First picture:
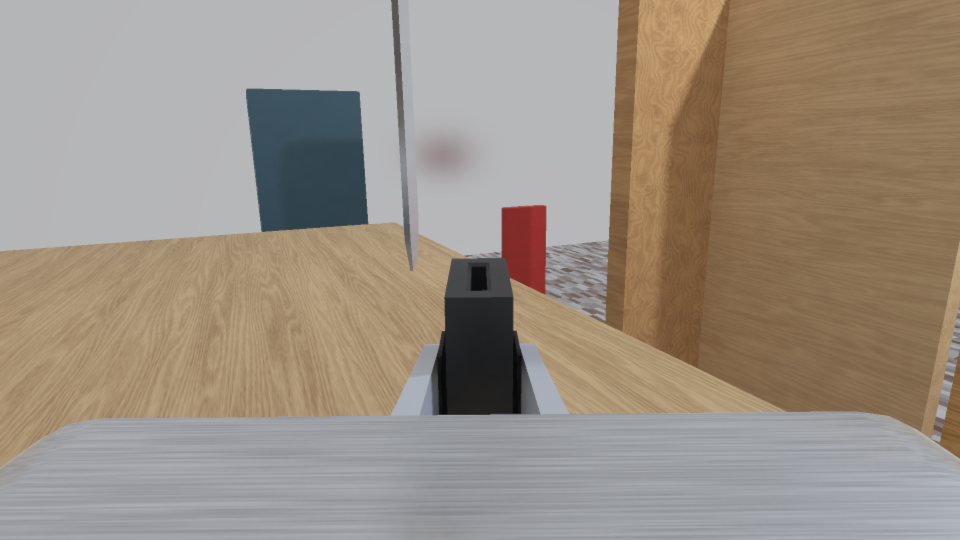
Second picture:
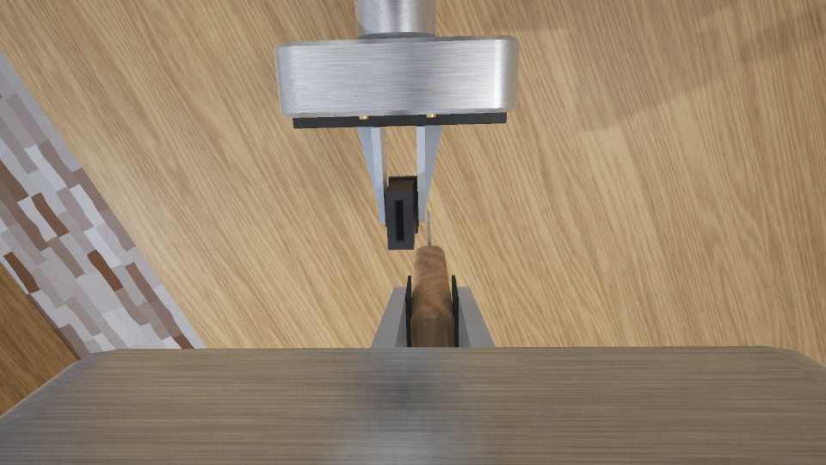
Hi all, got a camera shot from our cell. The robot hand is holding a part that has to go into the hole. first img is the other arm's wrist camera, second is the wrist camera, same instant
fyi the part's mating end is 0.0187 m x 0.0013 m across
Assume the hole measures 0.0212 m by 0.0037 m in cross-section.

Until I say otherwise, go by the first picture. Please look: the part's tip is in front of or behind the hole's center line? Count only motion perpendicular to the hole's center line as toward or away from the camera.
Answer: Behind
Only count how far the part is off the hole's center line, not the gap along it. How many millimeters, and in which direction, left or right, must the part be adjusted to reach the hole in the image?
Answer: 15 mm, right
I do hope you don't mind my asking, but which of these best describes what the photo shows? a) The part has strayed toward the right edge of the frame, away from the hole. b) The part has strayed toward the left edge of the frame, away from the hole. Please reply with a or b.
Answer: b
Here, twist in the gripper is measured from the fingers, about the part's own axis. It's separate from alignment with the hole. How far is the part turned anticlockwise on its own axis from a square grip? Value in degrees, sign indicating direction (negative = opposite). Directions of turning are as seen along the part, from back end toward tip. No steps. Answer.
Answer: 1
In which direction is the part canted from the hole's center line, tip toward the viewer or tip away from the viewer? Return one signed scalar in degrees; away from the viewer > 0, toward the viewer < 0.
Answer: 1
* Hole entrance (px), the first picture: (478, 275)
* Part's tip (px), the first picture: (413, 265)
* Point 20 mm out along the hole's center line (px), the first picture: (478, 186)
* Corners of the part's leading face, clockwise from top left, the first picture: (414, 259), (417, 259), (413, 270), (410, 270)
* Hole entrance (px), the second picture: (399, 221)
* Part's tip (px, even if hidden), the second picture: (428, 225)
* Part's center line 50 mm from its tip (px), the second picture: (429, 255)
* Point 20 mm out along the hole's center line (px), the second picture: (397, 231)
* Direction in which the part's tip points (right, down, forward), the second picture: [0.02, -0.26, 0.97]
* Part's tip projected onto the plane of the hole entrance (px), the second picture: (428, 224)
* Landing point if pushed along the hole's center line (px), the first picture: (414, 273)
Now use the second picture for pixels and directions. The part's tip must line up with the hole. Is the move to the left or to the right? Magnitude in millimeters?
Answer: Left, 15 mm
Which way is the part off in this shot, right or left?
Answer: It's off to the right.
